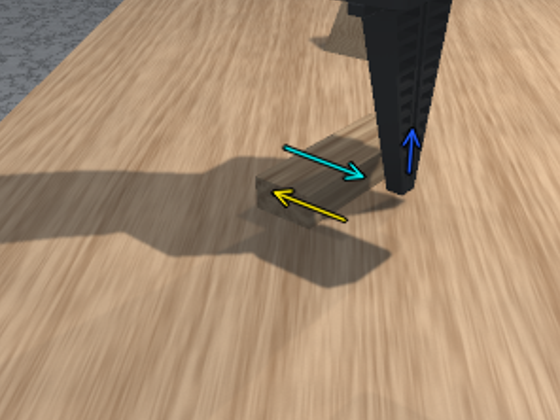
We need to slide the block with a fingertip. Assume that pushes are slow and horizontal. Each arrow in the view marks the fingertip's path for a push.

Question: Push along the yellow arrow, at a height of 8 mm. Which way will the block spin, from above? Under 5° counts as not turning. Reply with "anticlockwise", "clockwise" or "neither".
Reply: clockwise

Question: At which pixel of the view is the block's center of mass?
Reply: [342, 165]

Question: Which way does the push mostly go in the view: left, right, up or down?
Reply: left

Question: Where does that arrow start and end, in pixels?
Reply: From [344, 220] to [275, 192]
